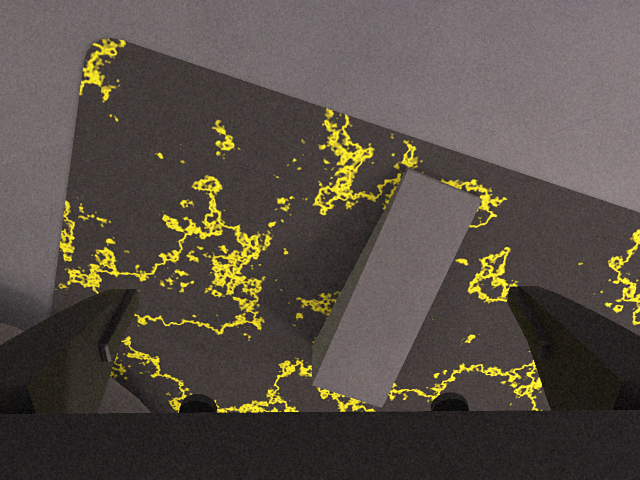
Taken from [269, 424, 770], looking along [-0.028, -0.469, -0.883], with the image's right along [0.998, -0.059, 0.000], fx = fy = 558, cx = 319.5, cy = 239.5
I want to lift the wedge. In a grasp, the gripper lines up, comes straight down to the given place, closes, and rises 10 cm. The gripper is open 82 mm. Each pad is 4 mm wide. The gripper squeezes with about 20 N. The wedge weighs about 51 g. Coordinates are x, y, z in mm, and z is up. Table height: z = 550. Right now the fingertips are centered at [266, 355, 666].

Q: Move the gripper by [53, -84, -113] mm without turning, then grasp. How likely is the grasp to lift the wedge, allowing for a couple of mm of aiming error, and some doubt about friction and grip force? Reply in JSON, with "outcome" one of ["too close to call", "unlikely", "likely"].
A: {"outcome": "unlikely"}

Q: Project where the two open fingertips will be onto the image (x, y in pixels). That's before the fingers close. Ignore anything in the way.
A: [356, 304] and [531, 302]
